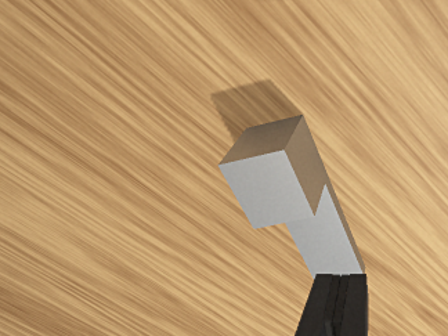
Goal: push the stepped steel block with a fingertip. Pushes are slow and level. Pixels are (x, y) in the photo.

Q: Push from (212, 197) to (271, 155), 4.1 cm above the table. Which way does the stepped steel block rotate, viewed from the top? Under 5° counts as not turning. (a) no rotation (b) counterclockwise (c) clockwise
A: c

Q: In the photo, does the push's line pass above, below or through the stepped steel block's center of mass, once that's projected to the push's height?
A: Above it

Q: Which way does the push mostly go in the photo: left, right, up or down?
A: right
